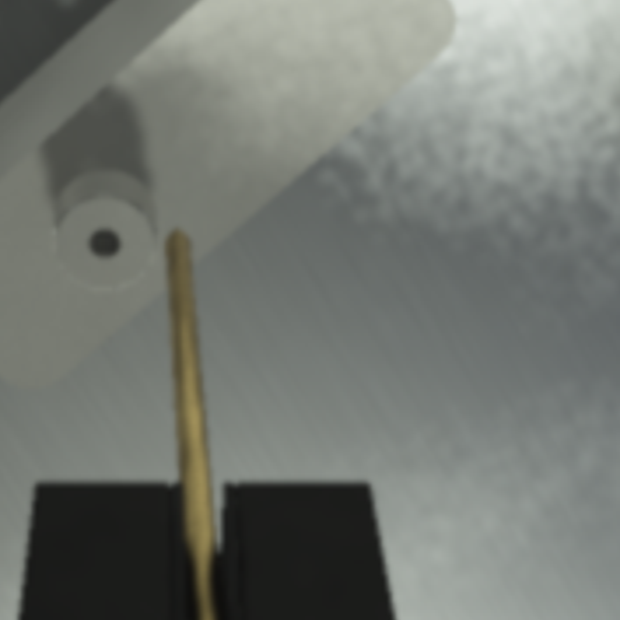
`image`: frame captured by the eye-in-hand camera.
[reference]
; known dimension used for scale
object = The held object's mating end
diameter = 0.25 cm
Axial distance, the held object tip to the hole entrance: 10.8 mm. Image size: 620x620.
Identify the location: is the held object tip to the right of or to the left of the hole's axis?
right
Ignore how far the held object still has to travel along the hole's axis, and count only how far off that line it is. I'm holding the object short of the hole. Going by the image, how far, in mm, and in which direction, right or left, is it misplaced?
7 mm, right
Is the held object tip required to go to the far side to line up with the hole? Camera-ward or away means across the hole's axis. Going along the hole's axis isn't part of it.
yes
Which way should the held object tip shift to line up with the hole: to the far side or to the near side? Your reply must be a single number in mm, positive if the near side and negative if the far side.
-6
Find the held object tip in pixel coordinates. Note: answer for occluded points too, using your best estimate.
[176, 229]
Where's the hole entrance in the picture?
[104, 243]
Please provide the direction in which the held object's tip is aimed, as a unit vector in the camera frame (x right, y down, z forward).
[-0.01, -0.37, 0.93]
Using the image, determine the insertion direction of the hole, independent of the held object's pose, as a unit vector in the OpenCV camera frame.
[-0.01, -0.37, 0.93]
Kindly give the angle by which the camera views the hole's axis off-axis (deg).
22
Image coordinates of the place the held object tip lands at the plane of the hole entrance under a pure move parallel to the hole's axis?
[173, 192]
